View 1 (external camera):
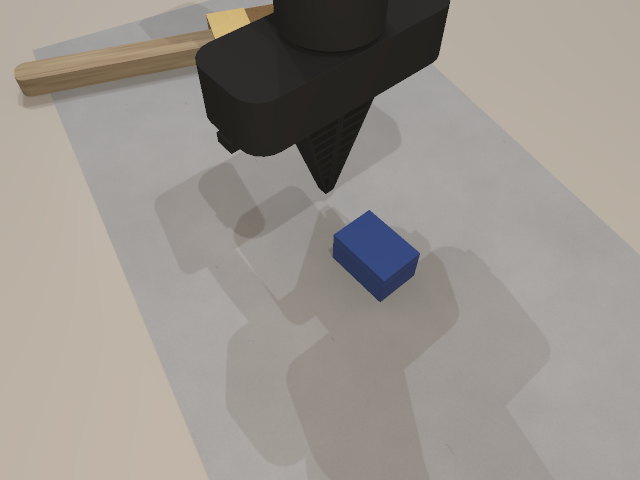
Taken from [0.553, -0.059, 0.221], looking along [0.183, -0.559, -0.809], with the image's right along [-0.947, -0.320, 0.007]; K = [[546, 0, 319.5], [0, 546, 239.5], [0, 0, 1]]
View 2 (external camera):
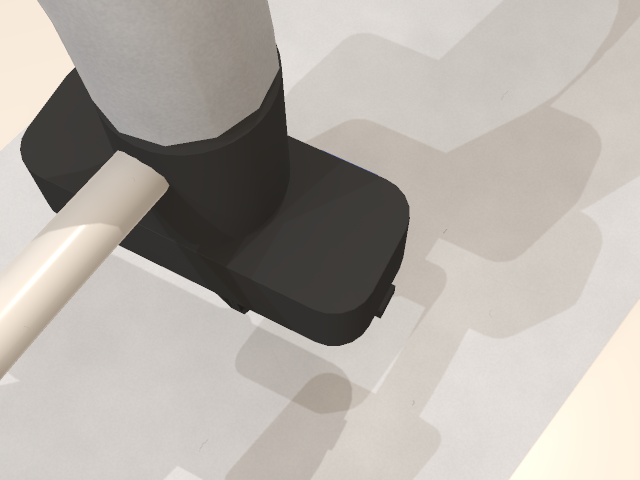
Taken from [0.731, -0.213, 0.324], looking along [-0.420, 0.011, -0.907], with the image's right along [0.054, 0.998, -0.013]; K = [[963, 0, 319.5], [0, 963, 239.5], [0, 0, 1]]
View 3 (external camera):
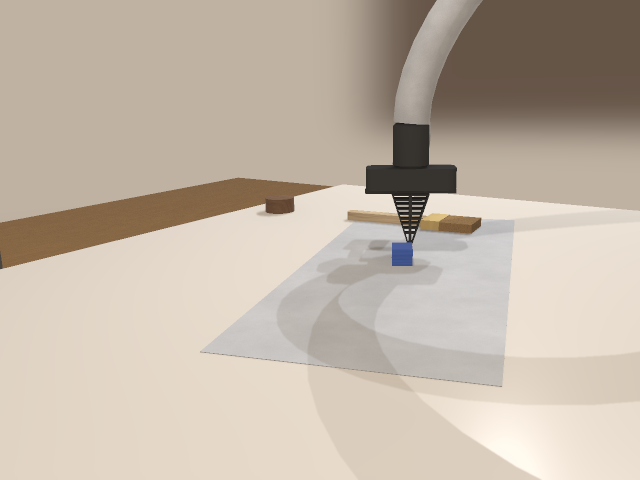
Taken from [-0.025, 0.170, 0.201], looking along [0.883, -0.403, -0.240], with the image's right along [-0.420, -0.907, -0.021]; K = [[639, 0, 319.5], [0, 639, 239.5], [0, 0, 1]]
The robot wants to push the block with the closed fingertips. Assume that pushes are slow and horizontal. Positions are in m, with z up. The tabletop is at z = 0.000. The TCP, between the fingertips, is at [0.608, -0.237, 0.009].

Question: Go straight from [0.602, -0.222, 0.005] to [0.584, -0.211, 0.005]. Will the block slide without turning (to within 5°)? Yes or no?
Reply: Yes
